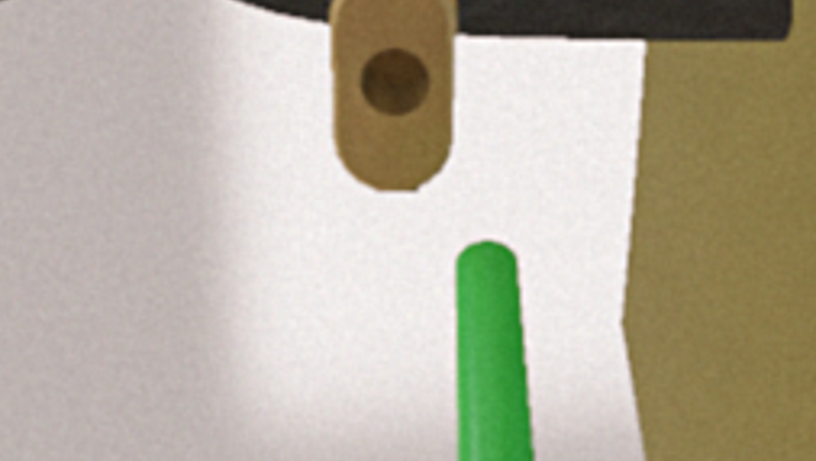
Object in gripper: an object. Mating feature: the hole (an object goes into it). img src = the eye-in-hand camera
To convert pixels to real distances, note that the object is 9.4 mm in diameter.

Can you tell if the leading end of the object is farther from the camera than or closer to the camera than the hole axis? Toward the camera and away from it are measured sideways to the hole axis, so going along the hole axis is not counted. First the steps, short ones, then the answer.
Leading end at [486, 264], hole at [395, 82]
Gap along the axis ≈ 7.1 mm
Pushed straight in, it lands at [485, 244]
Its miss has a component of 161.2 px farther from the camera
Scale that way ≈ 6.63 px/mm
Offset = 161.2 / 6.63 = 24.3 mm
=> Farther

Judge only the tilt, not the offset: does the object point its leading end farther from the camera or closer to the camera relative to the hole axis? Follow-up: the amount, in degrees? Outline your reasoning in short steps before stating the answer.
Leading end at [486, 264]
30 mm back along its center line: [494, 421]
If it were straight, that would be at [493, 368]
The difference has a component of 57.7 px farther from the camera
At about 7.18 px/mm, that's 57.7 / 7.18 = 8.0 mm
Its tail end leans asin(8.0 / 30) = 15° that way, so its leading end points closer to the camera
=> 15 degrees closer

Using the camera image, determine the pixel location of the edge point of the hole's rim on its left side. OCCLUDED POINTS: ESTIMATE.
[359, 81]

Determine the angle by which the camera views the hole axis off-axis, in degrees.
16

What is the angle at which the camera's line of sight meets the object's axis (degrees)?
40
